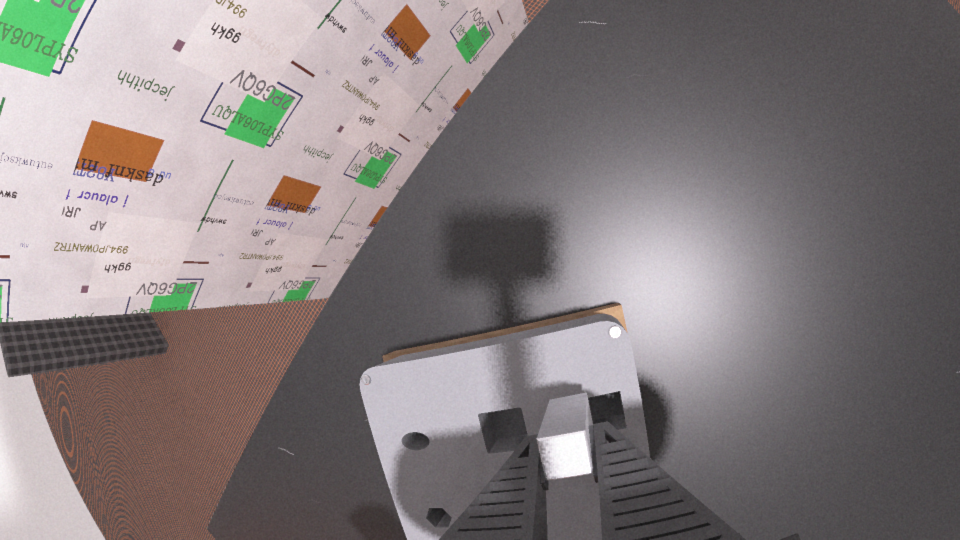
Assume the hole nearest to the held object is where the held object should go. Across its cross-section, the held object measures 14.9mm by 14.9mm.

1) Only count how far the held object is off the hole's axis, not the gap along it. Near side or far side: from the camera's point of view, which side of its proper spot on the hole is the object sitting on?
Near side
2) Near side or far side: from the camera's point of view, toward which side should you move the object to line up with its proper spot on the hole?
Far side
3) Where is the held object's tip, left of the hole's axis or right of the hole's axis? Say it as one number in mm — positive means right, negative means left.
-13.1
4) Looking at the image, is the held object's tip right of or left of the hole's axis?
Left
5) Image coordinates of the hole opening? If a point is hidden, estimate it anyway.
[603, 414]
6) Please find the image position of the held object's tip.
[571, 412]
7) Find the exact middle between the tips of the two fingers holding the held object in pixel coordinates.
[567, 433]
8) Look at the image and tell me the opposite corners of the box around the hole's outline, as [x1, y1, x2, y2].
[579, 390, 626, 436]
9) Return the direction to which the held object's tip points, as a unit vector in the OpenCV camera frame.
[0.26, 0.01, 0.97]
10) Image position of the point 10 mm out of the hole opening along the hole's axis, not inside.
[604, 422]
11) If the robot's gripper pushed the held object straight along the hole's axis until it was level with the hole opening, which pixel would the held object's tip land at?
[572, 404]
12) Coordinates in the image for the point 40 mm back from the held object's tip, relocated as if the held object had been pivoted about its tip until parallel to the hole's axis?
[565, 455]
